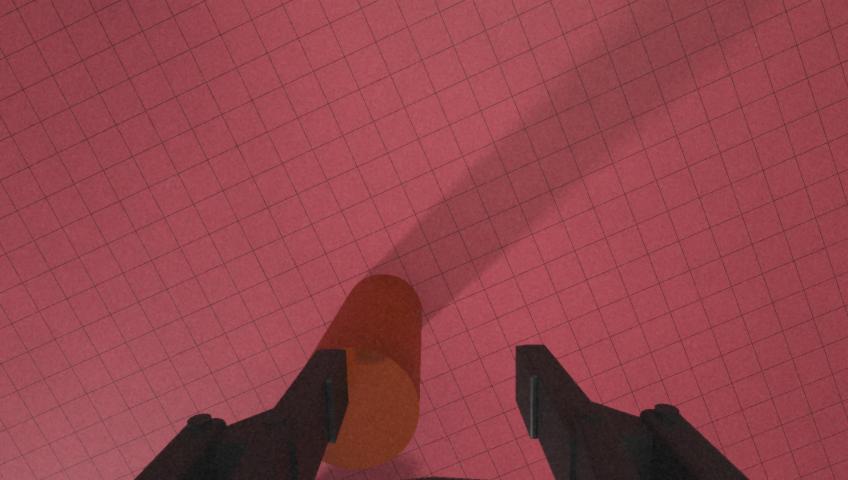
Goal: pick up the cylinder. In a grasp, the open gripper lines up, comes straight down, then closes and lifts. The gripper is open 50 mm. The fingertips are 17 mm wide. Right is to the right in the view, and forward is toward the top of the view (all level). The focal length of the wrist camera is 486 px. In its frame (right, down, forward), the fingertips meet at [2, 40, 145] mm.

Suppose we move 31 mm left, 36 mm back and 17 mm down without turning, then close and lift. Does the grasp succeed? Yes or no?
No

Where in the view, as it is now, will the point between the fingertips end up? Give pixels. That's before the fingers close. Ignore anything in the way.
[341, 451]
